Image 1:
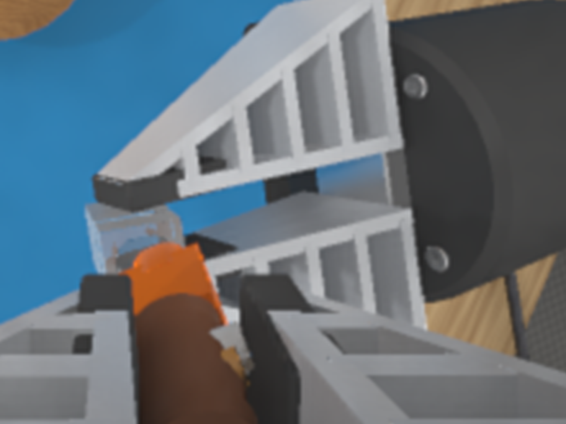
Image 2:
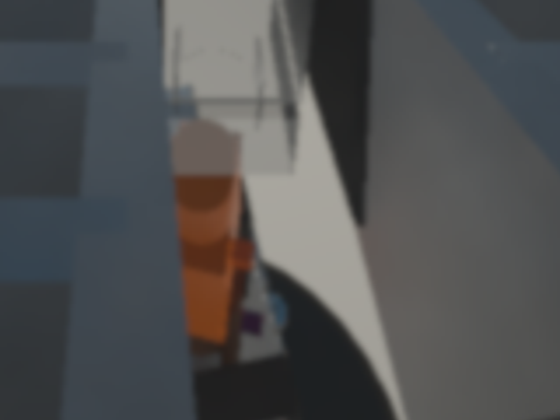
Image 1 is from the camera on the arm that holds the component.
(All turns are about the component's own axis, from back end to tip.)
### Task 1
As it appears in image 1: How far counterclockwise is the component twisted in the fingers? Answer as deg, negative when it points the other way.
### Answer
22
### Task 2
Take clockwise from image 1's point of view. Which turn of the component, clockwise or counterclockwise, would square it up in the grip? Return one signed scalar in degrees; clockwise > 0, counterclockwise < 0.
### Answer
22
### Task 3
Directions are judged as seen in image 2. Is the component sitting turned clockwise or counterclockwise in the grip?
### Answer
Clockwise
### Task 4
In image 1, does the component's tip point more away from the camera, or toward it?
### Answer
Away
